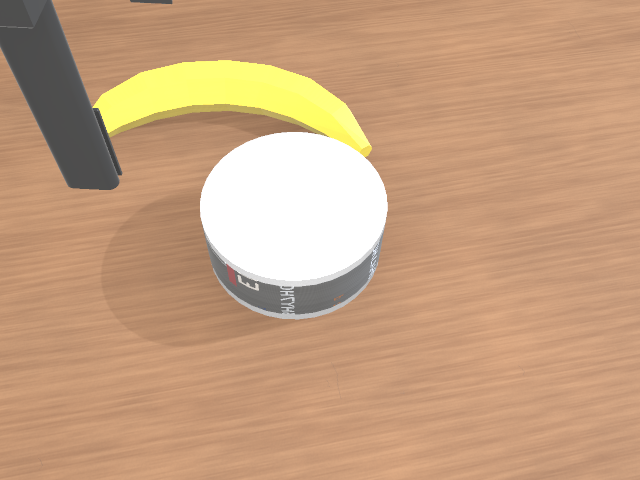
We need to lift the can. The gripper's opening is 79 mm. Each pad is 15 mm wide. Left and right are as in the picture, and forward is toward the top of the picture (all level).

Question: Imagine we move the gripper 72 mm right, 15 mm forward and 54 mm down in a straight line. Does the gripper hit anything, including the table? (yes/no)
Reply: no
